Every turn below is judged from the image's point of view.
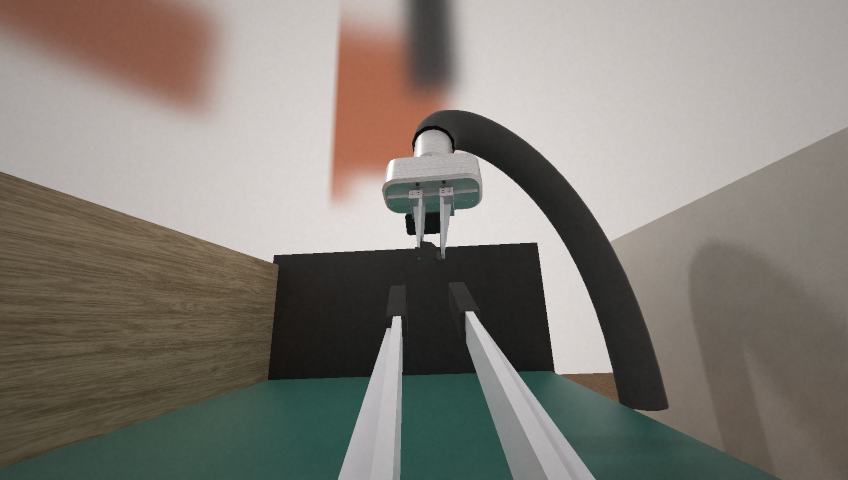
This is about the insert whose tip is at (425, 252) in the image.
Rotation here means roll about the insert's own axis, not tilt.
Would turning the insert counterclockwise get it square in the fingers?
yes
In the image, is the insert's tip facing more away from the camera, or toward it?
toward
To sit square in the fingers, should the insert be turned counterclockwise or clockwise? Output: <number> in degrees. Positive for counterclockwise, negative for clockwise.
+11
